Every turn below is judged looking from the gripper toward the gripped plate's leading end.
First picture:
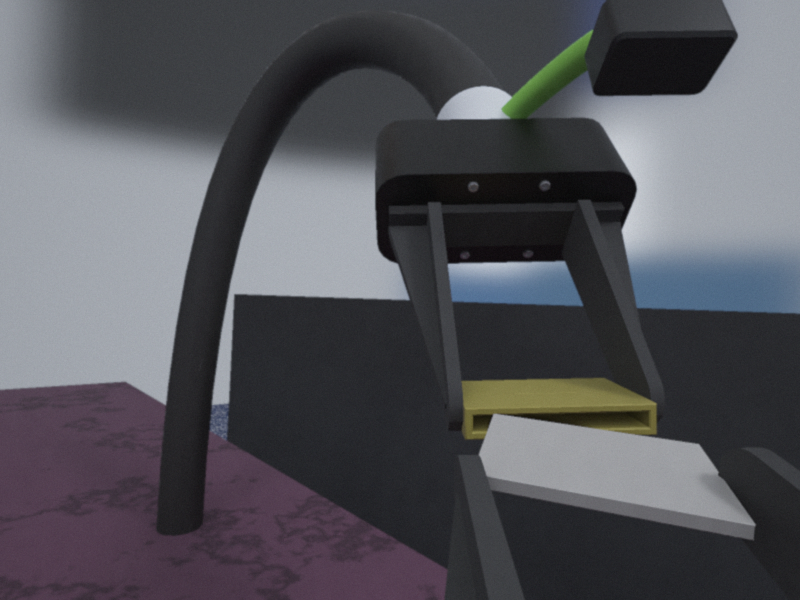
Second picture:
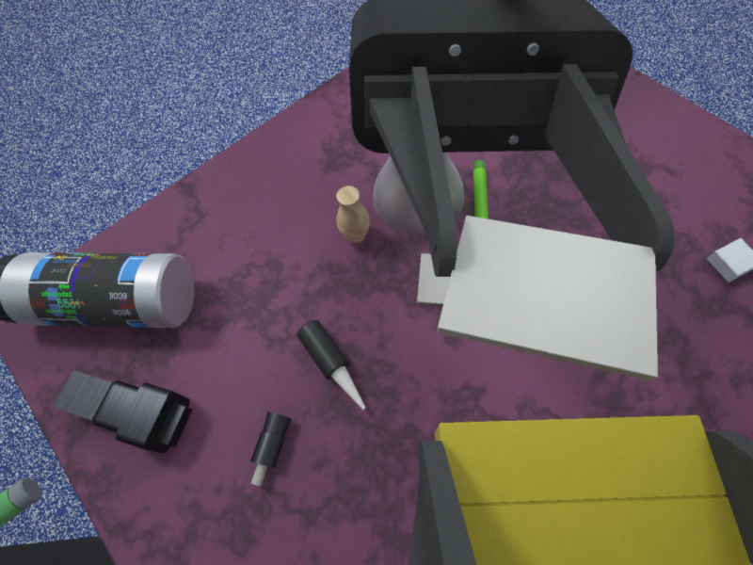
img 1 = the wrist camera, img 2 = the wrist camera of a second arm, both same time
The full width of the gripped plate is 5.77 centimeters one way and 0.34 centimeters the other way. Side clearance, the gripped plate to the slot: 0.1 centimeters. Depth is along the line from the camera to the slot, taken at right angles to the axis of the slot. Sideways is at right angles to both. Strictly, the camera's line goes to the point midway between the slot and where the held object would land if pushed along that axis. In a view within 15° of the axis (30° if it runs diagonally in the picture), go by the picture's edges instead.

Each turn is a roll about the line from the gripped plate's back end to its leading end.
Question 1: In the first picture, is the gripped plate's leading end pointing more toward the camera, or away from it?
away
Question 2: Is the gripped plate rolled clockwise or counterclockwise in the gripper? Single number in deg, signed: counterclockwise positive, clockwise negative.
-4
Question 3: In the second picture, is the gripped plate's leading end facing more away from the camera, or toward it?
toward
